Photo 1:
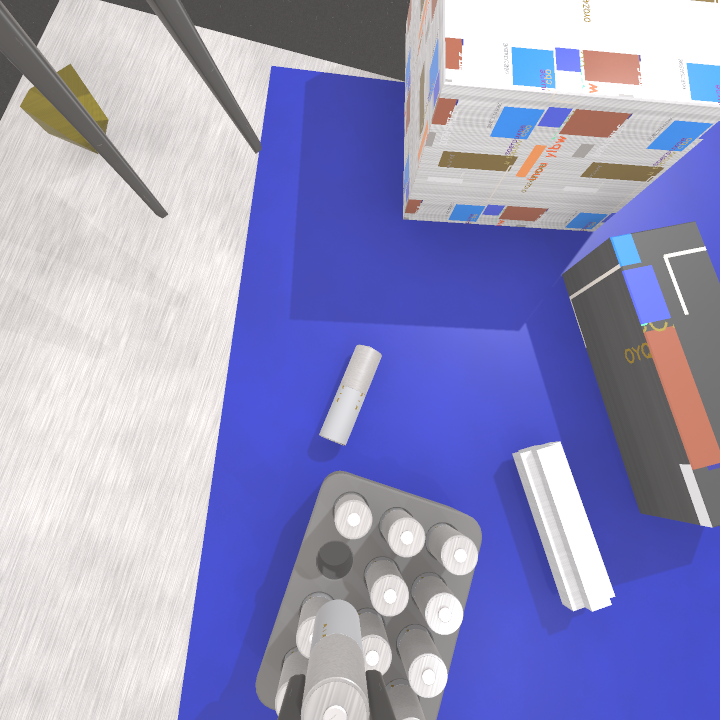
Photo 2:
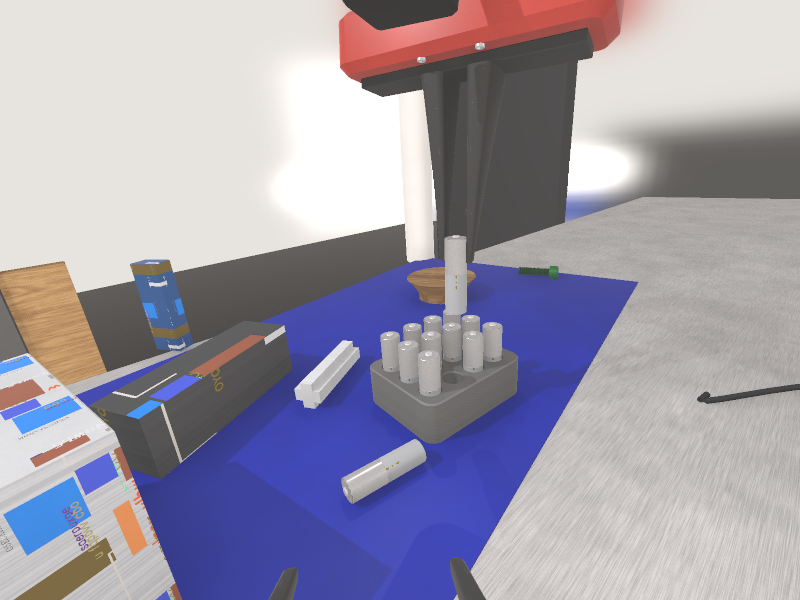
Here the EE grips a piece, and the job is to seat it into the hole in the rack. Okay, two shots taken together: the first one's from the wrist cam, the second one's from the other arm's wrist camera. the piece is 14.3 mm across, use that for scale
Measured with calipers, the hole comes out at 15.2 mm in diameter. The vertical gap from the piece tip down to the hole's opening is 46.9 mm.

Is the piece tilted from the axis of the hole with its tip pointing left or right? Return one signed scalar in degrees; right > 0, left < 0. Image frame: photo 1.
0.9
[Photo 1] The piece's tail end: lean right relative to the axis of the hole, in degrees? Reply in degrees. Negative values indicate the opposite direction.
-0.9
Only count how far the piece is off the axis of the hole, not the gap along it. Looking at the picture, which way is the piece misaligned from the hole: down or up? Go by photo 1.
Down
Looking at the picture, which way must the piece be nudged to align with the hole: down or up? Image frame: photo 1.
Up
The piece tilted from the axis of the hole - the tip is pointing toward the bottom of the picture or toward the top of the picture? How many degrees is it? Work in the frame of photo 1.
up, 0.3°
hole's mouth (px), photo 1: [335, 560]
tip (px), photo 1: [337, 623]
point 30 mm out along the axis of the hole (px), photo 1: [335, 580]
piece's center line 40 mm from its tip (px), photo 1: [335, 690]
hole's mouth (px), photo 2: [452, 377]
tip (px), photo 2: [455, 311]
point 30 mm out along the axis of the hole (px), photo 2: [451, 338]
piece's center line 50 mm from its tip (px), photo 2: [455, 237]
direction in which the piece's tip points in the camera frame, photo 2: [0.05, 0.94, 0.35]
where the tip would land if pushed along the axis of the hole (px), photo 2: [457, 371]
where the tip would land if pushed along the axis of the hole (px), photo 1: [336, 581]
